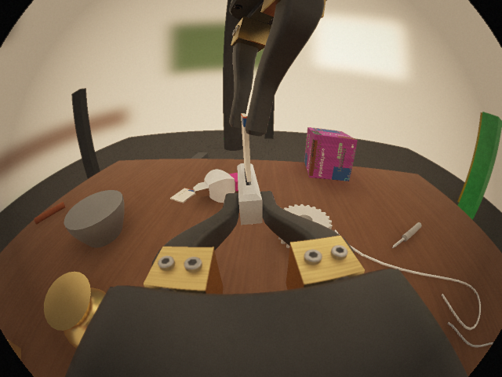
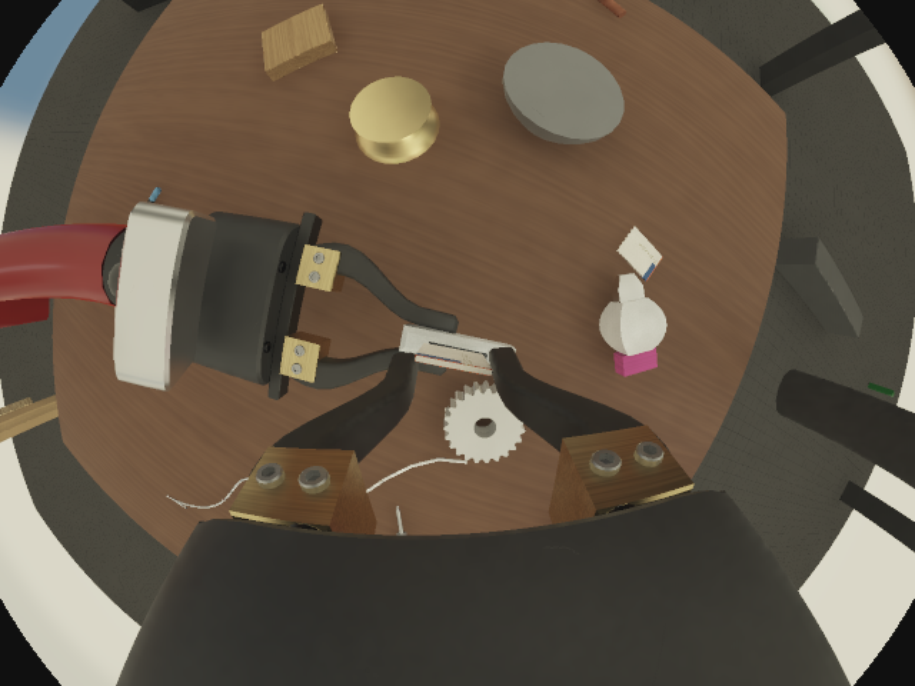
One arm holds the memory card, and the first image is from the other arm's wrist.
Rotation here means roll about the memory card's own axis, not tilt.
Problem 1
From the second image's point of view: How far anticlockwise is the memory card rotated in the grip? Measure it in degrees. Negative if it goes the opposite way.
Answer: -14

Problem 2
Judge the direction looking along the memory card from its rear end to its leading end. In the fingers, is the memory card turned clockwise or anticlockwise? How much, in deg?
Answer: 14 deg clockwise

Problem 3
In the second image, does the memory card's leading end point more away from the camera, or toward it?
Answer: away

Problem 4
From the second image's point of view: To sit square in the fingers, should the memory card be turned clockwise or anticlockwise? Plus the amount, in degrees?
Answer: 14 deg anticlockwise

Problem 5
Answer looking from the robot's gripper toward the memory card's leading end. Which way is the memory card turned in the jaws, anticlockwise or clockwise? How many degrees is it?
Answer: 14 deg clockwise

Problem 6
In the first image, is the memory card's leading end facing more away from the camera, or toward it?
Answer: away
